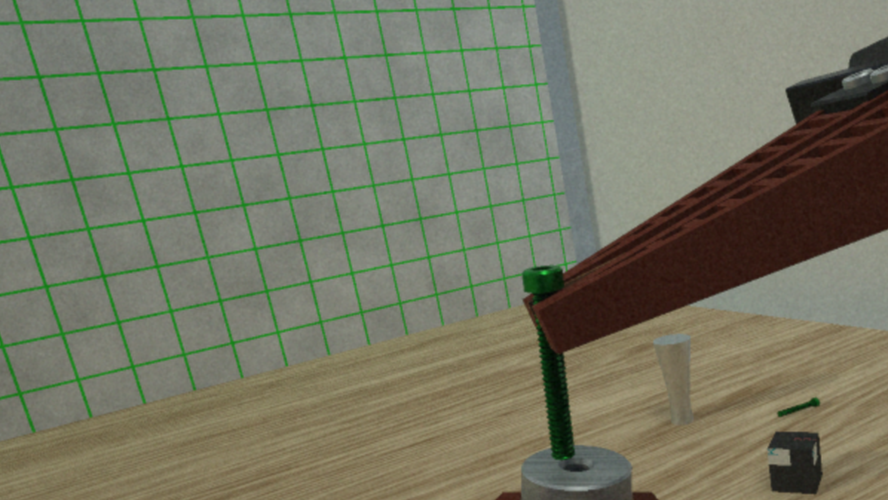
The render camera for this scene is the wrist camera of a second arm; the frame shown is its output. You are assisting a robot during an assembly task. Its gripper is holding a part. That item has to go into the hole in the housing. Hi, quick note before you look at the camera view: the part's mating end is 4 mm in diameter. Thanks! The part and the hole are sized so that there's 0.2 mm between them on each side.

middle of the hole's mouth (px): [576, 464]
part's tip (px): [563, 455]
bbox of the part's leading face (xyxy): [551, 450, 575, 460]
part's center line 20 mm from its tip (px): [549, 336]
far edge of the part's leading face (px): [563, 450]
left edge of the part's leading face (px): [551, 456]
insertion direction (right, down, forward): [0.00, 0.98, 0.22]
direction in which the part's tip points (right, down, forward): [0.10, 0.96, 0.26]
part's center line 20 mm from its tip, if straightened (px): [562, 334]
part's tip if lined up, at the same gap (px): [576, 453]
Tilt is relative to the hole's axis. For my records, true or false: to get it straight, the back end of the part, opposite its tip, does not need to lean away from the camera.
False
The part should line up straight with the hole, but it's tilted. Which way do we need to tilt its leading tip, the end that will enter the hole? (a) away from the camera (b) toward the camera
b
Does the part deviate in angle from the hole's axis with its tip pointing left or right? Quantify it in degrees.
5.8° right
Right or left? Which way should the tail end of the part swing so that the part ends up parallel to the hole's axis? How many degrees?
5.8° right
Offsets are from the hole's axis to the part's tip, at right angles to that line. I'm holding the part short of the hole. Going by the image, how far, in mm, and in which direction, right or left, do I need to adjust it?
2 mm, right
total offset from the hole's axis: 2 mm
